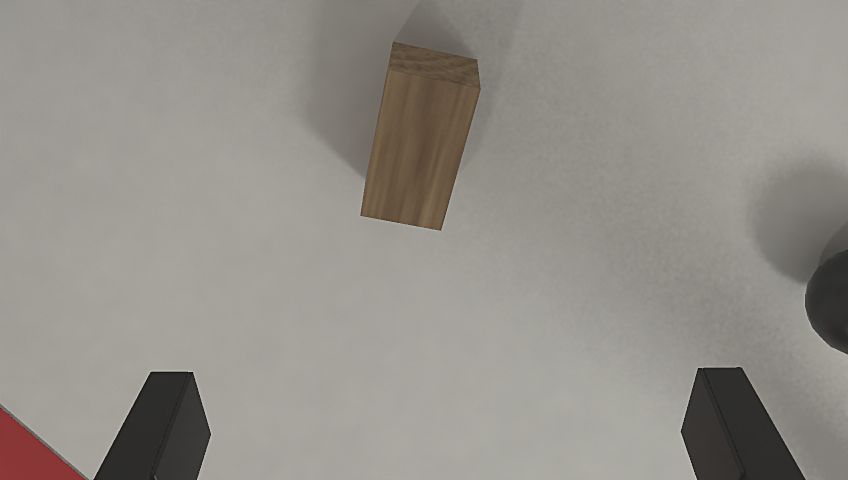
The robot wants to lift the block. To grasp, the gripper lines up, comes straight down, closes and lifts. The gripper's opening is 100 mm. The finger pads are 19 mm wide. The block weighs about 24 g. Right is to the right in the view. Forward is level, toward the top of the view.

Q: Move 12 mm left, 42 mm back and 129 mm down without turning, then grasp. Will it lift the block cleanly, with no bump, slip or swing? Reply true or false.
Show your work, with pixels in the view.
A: Open fingertips: (278, 221) and (539, 218)
Their height above the table: 8 mm
Way in: clear.
The fingers overlap it by 17 mm from their tips.
They only catch its edge, so the first finger pushes it aside.
Answer: false

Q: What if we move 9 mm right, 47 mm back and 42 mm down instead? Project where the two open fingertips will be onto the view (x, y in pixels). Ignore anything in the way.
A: (299, 404) and (646, 401)

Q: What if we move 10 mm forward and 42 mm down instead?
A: (239, 245) and (648, 240)
